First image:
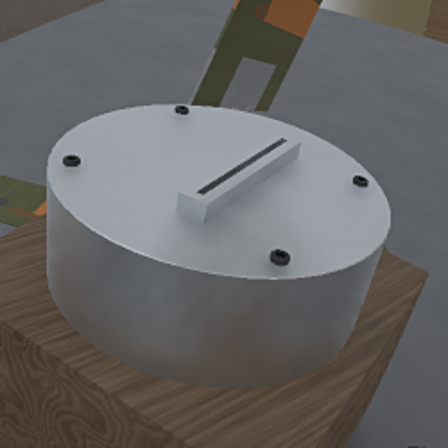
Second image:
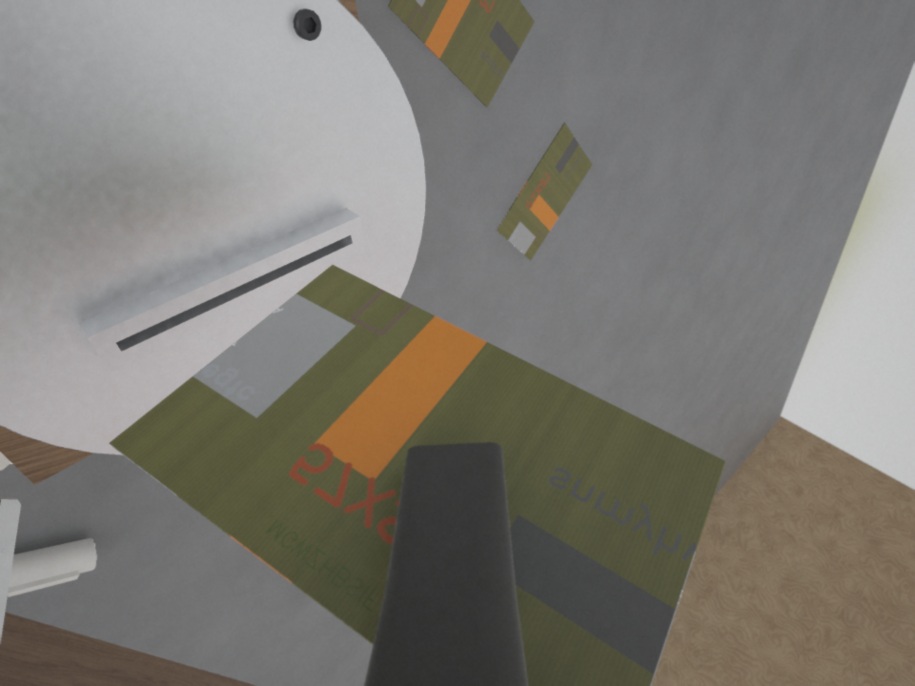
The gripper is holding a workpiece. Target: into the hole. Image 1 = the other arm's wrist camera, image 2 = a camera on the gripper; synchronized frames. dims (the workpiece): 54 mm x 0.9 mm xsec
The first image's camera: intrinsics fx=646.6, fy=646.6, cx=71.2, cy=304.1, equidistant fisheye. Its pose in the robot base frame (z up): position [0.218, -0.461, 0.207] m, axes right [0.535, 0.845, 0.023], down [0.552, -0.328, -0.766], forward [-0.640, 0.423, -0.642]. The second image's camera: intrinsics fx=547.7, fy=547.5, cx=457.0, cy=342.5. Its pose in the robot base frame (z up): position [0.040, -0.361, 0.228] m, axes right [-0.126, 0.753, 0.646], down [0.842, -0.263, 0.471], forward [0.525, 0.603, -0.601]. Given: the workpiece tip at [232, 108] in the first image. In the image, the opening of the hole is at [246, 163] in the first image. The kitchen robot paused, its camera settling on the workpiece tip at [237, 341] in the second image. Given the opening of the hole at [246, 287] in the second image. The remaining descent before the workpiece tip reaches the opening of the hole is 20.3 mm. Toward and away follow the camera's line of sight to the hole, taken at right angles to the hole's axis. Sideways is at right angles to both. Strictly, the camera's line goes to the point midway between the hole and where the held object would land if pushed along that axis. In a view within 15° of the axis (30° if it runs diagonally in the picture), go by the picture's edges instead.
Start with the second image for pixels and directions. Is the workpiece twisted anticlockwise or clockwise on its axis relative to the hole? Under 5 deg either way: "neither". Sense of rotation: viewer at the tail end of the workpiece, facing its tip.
neither

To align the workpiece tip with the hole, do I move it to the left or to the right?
Right

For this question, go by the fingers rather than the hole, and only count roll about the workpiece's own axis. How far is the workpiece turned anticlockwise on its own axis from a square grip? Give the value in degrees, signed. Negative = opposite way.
2

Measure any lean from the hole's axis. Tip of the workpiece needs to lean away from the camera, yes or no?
Yes

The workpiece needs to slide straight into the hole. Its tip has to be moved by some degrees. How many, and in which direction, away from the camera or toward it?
15 degrees, away from the camera.

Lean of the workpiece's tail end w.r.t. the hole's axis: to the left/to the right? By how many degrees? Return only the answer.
Right, 14 deg

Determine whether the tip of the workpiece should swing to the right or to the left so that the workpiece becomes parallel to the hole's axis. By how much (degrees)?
Right, 14 deg

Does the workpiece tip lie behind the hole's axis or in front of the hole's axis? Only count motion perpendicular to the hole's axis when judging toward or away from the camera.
In front

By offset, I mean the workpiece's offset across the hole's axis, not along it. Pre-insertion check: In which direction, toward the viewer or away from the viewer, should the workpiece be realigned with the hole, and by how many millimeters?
Away from the viewer, 5.6 mm
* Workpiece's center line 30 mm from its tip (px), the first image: [277, 15]
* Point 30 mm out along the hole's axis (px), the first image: [262, 73]
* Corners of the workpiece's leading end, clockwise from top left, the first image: [190, 104], [263, 110], [265, 112], [192, 105]
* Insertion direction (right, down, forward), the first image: [-0.02, 0.77, 0.64]
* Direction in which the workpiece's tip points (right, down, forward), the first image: [-0.35, 0.78, 0.52]
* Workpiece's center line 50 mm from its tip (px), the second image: [460, 475]
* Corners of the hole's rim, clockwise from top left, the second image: [115, 342], [350, 234], [352, 243], [121, 351]
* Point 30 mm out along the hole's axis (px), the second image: [312, 352]
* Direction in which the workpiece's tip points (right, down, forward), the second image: [-0.85, -0.43, 0.31]
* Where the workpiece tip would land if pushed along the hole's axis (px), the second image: [198, 296]
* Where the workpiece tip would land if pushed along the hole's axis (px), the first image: [222, 169]
